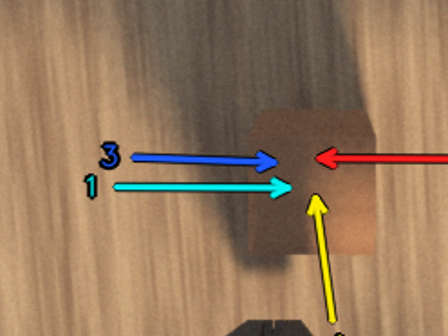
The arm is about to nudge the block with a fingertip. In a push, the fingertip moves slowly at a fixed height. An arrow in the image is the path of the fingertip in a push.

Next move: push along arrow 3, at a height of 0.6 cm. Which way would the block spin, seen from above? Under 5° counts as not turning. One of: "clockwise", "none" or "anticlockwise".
none
